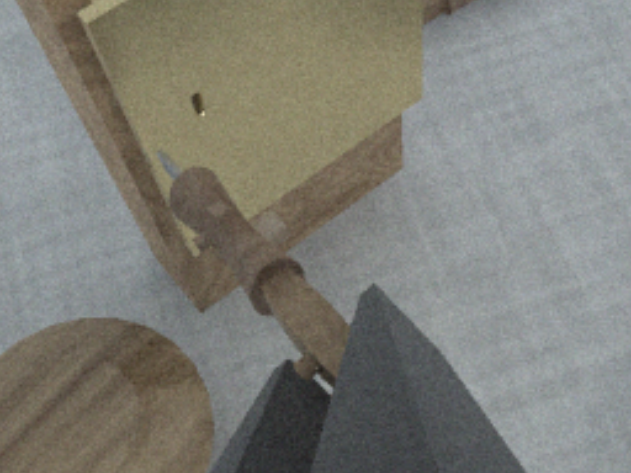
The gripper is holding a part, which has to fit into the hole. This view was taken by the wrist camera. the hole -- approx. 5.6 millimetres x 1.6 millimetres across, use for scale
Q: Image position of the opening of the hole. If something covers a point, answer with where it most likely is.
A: (198, 104)
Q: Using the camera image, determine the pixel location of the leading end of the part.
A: (164, 160)
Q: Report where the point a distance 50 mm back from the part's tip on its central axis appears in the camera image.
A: (328, 343)
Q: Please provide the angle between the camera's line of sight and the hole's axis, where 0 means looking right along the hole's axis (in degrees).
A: 52°
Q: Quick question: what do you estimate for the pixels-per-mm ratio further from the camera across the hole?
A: 3.5
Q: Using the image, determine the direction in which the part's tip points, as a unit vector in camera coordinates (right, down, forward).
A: [-0.60, -0.62, 0.51]
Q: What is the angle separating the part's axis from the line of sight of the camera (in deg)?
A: 45°
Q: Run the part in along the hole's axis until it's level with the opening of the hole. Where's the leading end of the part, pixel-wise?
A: (145, 138)
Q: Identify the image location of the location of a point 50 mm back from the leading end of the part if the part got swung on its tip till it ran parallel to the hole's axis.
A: (341, 359)
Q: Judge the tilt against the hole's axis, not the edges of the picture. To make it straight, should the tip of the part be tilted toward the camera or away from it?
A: The tip should be tilted 8° toward the camera.
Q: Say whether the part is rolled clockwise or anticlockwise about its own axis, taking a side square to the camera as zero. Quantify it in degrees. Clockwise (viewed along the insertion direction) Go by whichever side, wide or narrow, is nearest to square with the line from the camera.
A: Can't tell exactly from this view: probably between 22° clockwise and 9° anticlockwise. A closer look or another angle would help.
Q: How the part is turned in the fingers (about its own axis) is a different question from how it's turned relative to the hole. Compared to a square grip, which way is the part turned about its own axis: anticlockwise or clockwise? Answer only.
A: Clockwise
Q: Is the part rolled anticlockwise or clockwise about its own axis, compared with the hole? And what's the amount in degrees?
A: Hard to tell from this view: probably between 5° clockwise and 26° anticlockwise. A closer look or another angle would help.
